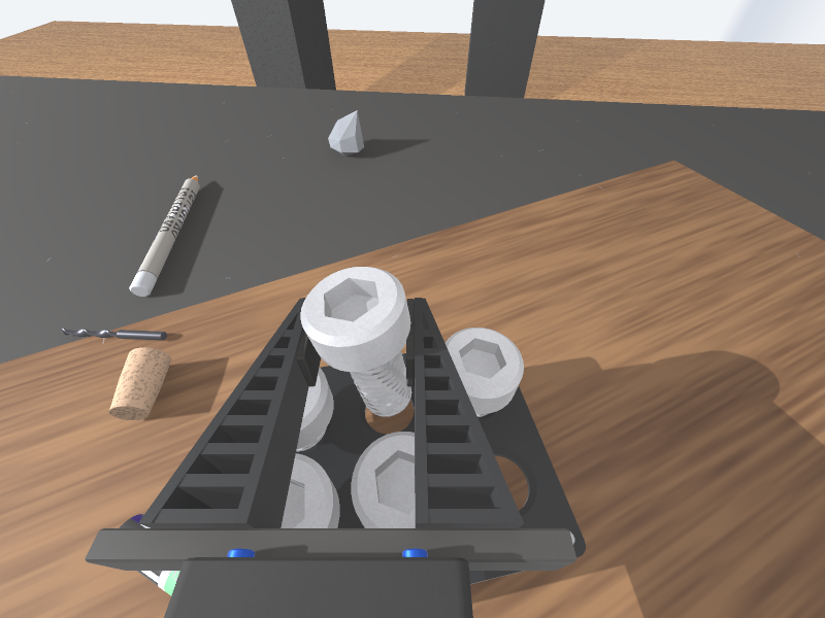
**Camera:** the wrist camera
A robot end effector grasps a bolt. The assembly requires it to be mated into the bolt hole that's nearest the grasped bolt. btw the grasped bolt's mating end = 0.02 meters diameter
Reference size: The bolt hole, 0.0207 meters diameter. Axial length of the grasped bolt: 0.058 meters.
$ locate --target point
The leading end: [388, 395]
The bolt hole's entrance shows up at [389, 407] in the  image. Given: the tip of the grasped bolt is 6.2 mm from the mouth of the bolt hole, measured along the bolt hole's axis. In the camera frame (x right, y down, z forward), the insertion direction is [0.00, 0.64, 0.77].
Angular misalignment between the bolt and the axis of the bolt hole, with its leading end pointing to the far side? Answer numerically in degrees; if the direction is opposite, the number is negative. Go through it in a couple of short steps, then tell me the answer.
Leading end at [388, 395]
50 mm back along its center line: [358, 317]
If it were straight, that would be at [379, 319]
The difference has a component of 5.3 px to the far side
At about 2.56 px/mm, that's 5.3 / 2.56 = 2.1 mm
Its top leans asin(2.1 / 50) = 2° that way, so its leading end points to the near side
=> -2
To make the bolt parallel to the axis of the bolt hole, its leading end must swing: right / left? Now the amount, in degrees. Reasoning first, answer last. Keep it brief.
Leading end at [388, 395]
50 mm back along its center line: [358, 317]
If it were straight, that would be at [379, 319]
The difference has a component of 21.7 px left
At about 3.32 px/mm, that's 21.7 / 3.32 = 6.5 mm
Its top leans asin(6.5 / 50) = 7° that way, so its leading end points right
=> 7° left
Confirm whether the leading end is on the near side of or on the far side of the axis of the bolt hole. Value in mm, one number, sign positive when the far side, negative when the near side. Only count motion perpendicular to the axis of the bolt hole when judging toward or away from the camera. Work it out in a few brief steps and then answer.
Leading end at [388, 395], bolt hole at [389, 407]
Gap along the axis ≈ 6.2 mm
Pushed straight in, it lands at [389, 401]
Its miss has a component of 5.9 px to the far side
Scale that way ≈ 2.23 px/mm
Offset = 5.9 / 2.23 = 2.6 mm
=> 2.6
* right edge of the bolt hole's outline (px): [413, 404]
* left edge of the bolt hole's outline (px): [364, 411]
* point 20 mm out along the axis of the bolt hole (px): [386, 384]
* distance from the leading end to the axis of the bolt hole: 2.6 mm
